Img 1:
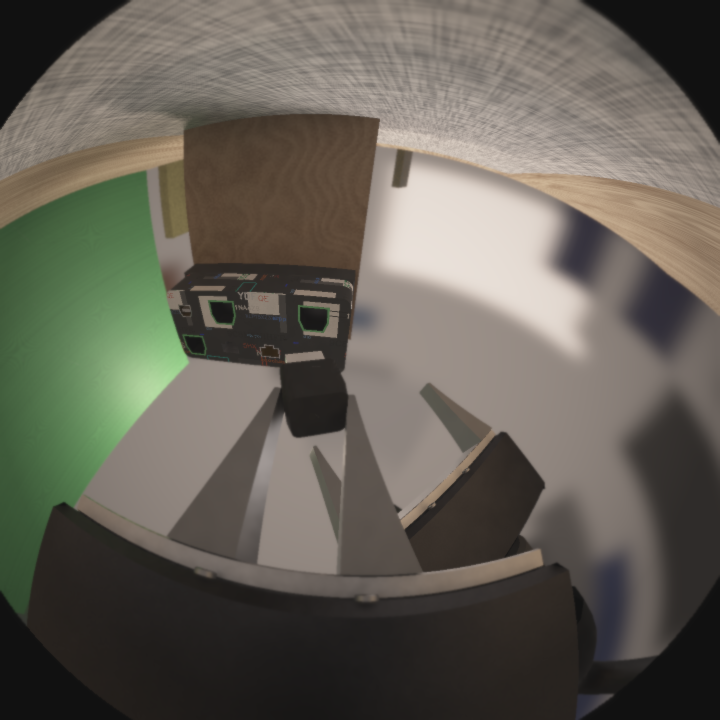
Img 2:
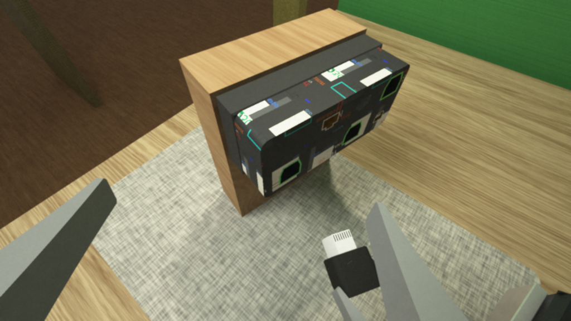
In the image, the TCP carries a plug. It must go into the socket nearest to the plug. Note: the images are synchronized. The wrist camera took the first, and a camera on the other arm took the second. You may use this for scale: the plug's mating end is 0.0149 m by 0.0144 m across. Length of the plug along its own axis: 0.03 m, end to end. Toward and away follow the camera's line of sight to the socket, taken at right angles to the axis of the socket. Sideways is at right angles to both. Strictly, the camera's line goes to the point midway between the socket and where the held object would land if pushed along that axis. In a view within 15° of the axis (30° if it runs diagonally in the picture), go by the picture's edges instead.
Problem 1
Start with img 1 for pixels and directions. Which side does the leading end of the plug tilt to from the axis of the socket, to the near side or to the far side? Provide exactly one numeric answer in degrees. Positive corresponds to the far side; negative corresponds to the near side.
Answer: +15

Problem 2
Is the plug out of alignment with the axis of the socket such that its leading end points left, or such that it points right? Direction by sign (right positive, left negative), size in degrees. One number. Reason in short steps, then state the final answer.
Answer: Leading end at [303, 367]
30 mm back along its center line: [318, 415]
If it were straight, that would be at [290, 426]
The difference has a component of 25.1 px right
At about 2.97 px/mm, that's 25.1 / 2.97 = 8.5 mm
Its back end leans asin(8.5 / 30) = 16° that way, so its leading end points left
Answer: -16

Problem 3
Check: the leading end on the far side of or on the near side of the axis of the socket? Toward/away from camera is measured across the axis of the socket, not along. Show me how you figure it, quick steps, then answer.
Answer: Img 1: leading end at [303, 367], socket at [313, 319]
Img 2: leading end at [336, 234], socket at [290, 171]
Let g be the gap along the axis, d the offset away from img 1's camera, and s the offset to the right in img 1
s ≈ 1.3 mm
In img 1 it looks 20.3 mm out along the axis: 0.56 g + 0.83 d - 0.01 s = 20.3
In img 2 it looks 43.9 mm out along the axis: 0.91 g - 0.34 d - 0.25 s = 43.9
Solving: g = 46.1 mm, d = -6.6 mm
Answer: Near side

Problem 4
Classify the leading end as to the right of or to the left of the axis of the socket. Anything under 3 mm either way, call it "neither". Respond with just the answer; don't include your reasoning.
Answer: neither
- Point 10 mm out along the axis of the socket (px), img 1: [310, 329]
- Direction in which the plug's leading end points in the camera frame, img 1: [-0.32, -0.51, 0.80]
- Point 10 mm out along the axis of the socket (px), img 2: [300, 182]
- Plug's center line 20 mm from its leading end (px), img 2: [350, 271]
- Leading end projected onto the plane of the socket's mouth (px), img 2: [286, 178]
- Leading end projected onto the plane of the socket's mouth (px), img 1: [318, 310]

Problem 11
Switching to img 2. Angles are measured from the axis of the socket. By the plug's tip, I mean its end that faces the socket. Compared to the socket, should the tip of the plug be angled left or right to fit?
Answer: Left.

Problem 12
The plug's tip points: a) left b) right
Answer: b

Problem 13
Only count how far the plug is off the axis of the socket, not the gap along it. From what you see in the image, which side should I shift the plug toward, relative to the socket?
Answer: The right
